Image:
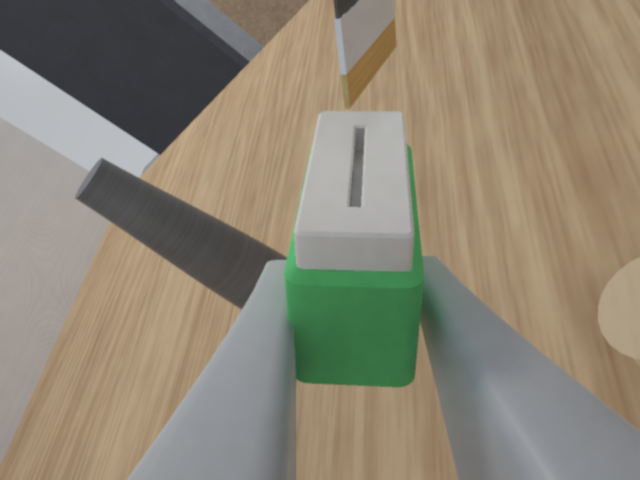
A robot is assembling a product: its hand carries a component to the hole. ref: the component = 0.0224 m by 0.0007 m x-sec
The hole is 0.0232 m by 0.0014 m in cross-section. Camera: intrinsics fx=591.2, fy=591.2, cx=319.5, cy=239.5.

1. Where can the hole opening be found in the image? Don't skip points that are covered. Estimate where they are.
(358, 161)
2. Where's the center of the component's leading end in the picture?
(373, 74)
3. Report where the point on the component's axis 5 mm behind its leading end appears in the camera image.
(370, 34)
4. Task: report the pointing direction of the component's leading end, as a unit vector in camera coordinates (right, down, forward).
[0.13, 0.82, 0.56]
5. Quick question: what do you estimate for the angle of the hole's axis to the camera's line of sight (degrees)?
63°
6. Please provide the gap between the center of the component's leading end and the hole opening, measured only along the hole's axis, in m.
0.0109 m
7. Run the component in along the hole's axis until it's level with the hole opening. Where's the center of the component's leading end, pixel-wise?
(371, 150)
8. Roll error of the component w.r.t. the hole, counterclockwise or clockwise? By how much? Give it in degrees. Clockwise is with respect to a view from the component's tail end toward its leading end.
Clockwise, 15°
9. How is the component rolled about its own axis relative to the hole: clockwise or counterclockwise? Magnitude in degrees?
Clockwise, 15°
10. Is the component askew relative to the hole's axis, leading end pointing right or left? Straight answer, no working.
Right
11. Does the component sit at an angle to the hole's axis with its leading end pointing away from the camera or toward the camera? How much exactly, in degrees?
0°
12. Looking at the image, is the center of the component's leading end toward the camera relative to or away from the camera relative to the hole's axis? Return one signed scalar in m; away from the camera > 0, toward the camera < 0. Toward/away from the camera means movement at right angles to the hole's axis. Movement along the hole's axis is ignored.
0.0032
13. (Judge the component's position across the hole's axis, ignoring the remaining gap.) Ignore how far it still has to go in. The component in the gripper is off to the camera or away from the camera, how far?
Away from the camera, 3.2 mm.
